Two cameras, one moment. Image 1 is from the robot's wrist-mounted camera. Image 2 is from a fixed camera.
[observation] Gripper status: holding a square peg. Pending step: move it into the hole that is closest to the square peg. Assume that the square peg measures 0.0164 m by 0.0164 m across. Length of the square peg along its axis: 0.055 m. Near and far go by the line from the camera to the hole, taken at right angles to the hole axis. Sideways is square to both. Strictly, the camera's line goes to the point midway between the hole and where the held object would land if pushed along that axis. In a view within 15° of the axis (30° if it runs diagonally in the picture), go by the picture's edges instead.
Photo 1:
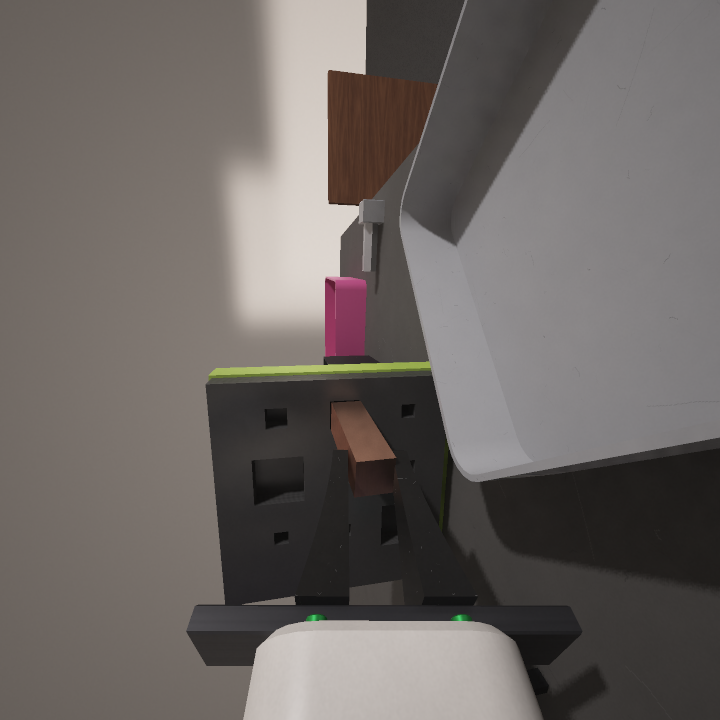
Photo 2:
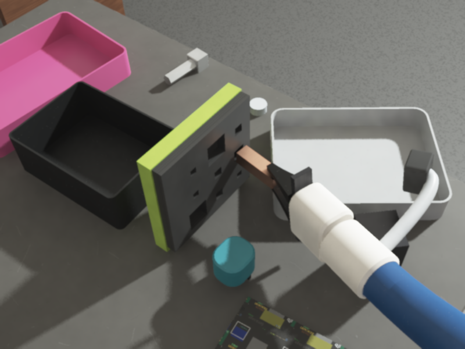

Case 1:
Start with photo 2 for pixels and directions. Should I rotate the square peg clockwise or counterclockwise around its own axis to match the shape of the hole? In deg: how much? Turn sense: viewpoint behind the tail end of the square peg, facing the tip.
counterclockwise, 1 degree

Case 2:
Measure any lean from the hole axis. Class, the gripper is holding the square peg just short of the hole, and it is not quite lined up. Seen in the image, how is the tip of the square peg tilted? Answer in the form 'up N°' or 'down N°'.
up 6°

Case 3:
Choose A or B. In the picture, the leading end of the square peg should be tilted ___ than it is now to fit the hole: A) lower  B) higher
A
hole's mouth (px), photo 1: (344, 414)
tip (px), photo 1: (345, 415)
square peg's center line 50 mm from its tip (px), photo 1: (371, 470)
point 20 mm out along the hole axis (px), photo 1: (350, 429)
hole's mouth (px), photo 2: (238, 153)
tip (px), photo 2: (241, 153)
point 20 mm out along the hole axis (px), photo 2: (252, 160)
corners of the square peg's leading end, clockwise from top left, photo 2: (236, 152), (246, 145), (245, 154), (235, 162)
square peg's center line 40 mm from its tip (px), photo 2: (267, 173)
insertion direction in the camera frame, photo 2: [-0.79, -0.46, 0.40]
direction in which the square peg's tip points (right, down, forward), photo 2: [-0.73, -0.55, 0.40]
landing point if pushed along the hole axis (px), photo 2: (239, 152)
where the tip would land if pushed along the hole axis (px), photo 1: (344, 413)

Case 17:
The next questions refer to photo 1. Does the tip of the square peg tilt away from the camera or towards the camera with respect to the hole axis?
towards

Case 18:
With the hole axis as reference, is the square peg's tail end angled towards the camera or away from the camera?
away
